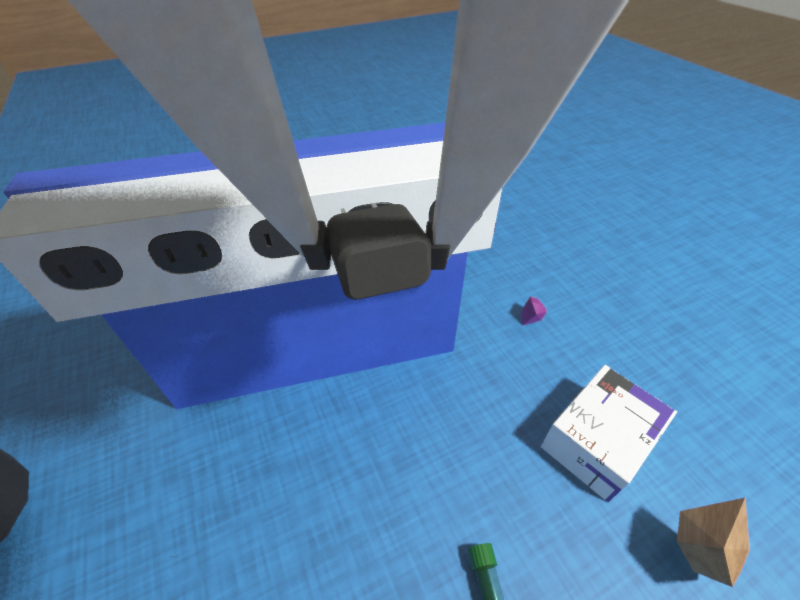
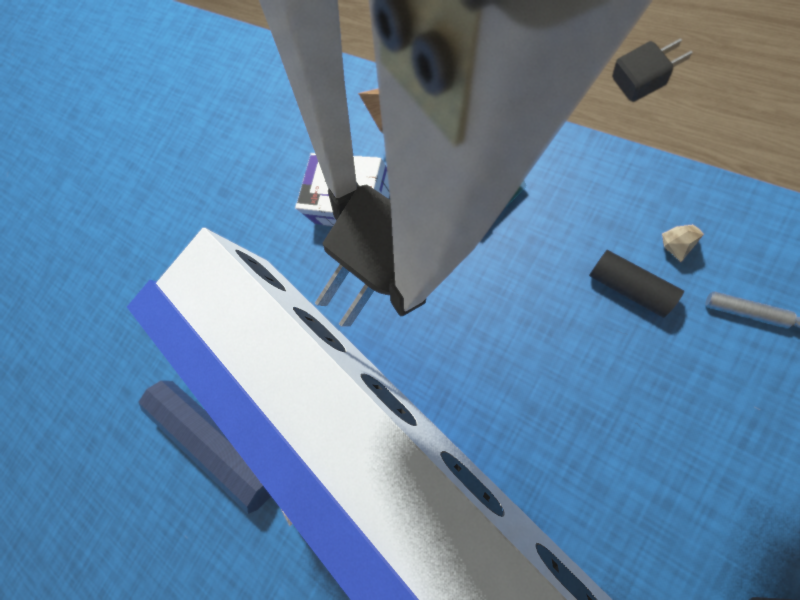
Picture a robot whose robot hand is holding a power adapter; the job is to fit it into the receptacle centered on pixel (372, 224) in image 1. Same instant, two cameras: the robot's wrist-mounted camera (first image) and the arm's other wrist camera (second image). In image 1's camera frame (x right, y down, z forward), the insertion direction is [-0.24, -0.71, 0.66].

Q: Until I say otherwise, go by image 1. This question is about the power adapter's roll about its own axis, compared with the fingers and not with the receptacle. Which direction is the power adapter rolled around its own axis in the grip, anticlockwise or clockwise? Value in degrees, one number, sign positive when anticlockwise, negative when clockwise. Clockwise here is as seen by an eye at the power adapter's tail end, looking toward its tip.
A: 3

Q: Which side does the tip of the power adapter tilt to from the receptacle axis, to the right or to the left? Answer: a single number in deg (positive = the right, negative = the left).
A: -5

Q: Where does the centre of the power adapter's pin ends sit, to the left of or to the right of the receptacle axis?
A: Left

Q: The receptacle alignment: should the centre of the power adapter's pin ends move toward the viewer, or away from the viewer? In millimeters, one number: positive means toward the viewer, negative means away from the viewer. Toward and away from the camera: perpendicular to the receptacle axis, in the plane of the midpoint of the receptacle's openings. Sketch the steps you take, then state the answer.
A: Image 1: tip at (358,212), receptacle at (372,224)
Image 2: tip at (332,315), receptacle at (320,329)
Let g be the gap along the axis, d the offset away from image 1's camera, and s the offset to the right in image 1
s ≈ -4.2 mm
In image 1 it looks -6.3 mm out along the axis: 0.61 g + 0.79 d + 0.01 s = -6.3
In image 2 it looks 6.6 mm out along the axis: 0.98 g + 0.19 d + 0.05 s = 6.6
Solving: g = 10.0 mm, d = -15.6 mm
=> -15.6

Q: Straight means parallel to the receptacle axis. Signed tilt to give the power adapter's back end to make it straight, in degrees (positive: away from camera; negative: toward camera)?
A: +9°

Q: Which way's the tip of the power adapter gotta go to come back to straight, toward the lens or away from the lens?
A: Toward
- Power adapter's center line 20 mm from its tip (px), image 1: (369,234)
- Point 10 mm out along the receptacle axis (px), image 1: (377,237)
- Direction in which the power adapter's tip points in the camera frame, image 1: [-0.29, -0.57, 0.77]
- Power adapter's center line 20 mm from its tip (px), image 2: (362,269)
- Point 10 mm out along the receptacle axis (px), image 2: (336,310)
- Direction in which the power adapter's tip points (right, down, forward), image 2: [-0.56, 0.81, 0.16]
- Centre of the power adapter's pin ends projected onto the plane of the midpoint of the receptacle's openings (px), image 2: (314,336)
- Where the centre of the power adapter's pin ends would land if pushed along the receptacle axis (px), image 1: (354,199)

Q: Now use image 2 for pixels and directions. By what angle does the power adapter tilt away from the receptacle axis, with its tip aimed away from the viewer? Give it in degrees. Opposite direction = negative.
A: 8

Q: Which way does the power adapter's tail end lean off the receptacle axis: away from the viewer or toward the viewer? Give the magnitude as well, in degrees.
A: Toward, 8 degrees

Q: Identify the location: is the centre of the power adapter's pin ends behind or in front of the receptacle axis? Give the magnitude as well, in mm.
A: In front, 16.1 mm
